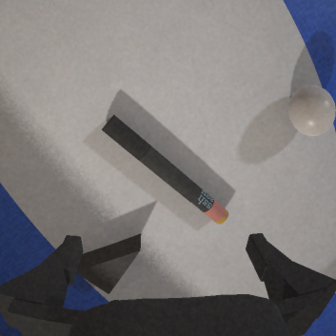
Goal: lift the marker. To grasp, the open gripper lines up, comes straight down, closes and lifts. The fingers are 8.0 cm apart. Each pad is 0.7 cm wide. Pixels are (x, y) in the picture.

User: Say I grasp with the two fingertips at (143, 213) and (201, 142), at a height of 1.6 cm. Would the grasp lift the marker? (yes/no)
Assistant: no
